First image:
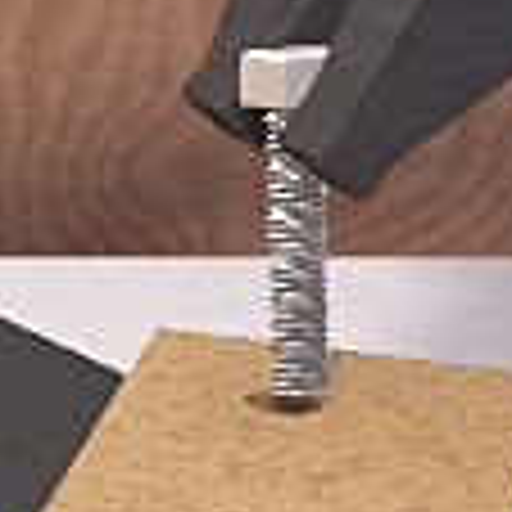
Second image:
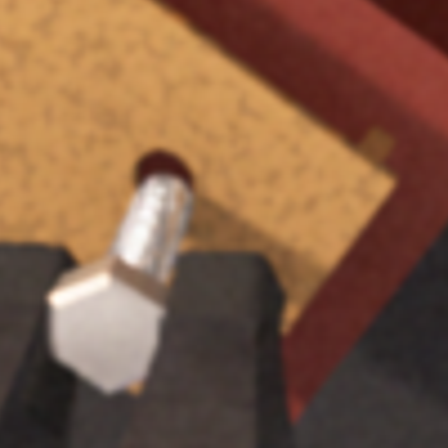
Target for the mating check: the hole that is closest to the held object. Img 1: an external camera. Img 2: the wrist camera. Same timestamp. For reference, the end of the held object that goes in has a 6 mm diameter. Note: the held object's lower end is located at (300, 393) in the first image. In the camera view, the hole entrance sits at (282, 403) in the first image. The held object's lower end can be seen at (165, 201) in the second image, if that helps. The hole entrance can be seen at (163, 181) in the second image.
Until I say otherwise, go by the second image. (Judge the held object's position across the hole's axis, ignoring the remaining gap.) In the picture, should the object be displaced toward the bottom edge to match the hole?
No

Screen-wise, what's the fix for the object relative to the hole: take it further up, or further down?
Take it further up on the screen.
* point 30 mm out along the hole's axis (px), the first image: (306, 102)
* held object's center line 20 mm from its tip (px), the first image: (296, 187)
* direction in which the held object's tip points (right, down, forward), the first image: [0.03, 1.00, 0.07]
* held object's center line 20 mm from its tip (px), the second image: (133, 275)
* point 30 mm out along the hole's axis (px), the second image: (40, 289)
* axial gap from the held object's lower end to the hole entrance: 0.1 cm
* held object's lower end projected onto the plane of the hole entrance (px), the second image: (167, 199)
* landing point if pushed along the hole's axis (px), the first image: (300, 400)
